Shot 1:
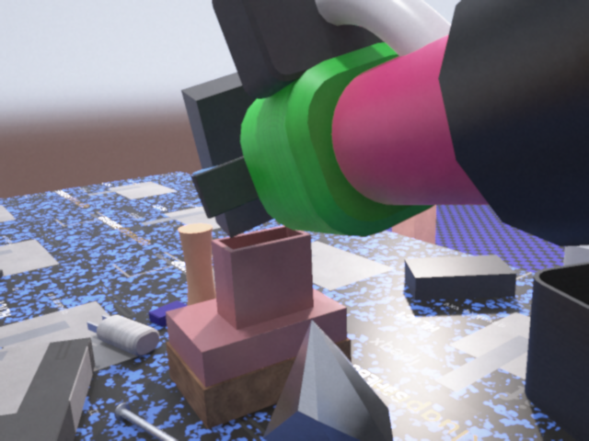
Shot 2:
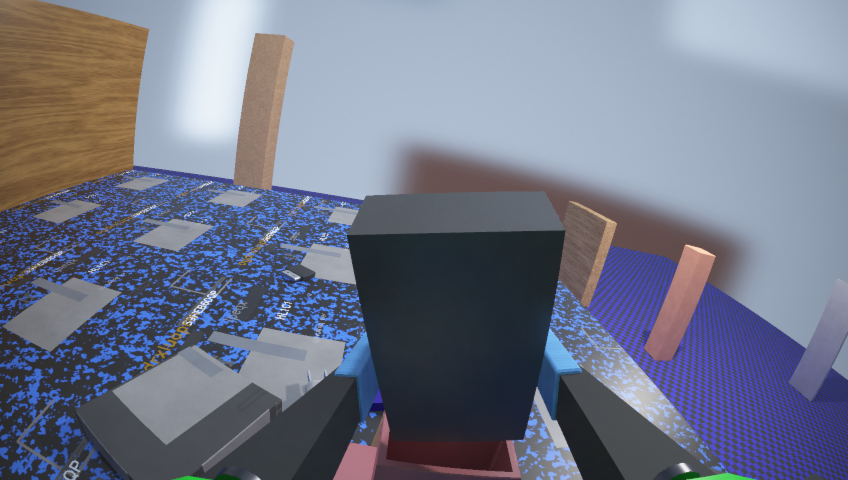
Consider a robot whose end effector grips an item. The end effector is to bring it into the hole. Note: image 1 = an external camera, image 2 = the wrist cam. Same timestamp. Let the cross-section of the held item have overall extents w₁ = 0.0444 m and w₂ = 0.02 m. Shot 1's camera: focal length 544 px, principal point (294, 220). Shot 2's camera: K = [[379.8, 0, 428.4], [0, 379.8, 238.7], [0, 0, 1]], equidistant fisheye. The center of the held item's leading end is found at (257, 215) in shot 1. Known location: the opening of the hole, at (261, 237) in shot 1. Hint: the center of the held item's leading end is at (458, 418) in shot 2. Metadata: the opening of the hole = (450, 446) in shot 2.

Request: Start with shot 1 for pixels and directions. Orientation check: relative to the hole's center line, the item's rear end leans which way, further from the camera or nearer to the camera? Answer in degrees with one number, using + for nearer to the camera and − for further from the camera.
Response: 18
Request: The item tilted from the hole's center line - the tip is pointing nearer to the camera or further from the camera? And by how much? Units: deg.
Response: 18 degrees further
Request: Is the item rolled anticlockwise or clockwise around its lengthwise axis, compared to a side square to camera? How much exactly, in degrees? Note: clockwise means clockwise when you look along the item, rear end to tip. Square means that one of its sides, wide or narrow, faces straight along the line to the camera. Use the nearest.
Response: 21 degrees anticlockwise
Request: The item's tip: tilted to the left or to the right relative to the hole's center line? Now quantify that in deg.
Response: 7 degrees right
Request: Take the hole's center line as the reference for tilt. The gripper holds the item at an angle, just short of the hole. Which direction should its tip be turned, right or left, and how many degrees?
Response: Left, 7 degrees
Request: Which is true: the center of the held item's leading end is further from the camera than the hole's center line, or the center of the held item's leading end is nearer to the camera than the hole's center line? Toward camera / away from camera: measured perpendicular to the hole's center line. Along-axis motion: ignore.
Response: further
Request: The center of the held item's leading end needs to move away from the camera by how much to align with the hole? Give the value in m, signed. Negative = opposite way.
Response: -0.0024
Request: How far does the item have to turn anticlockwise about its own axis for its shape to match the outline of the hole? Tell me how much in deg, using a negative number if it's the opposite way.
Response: 2
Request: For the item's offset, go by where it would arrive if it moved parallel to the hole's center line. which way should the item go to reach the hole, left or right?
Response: right
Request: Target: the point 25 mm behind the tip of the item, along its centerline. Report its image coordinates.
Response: (250, 178)
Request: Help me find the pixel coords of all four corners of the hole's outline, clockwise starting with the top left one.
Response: (217, 240), (286, 226), (304, 234), (233, 249)
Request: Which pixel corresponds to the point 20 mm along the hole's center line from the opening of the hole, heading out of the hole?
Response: (259, 203)
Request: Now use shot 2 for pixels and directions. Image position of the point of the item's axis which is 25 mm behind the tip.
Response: (458, 374)
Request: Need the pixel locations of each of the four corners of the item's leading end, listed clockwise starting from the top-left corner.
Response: (398, 395), (517, 394), (523, 439), (392, 440)
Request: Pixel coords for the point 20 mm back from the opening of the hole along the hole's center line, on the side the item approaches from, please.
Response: (463, 408)
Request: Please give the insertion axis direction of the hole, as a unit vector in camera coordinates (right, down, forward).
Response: [-0.20, 0.94, 0.29]
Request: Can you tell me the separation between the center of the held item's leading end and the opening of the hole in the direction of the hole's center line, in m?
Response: 0.0126
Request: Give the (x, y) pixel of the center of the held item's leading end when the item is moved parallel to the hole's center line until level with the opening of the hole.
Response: (449, 441)
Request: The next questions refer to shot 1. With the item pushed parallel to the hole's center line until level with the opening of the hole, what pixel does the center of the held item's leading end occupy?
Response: (259, 236)
